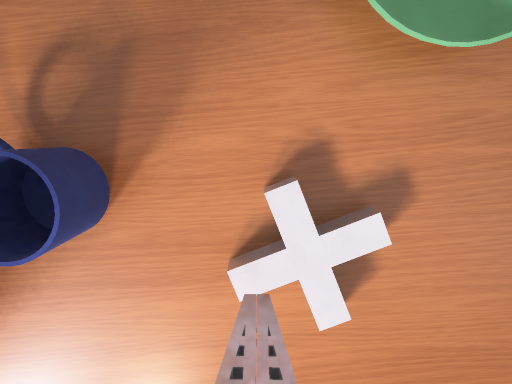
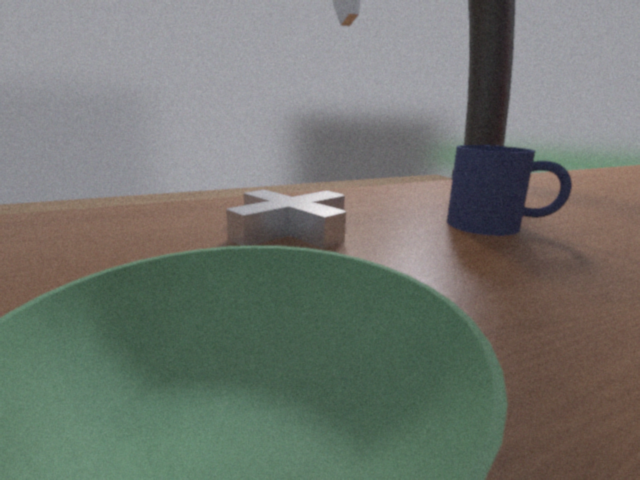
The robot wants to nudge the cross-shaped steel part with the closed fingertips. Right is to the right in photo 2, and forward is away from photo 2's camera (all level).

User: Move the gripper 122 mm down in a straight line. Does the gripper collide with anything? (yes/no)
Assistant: no
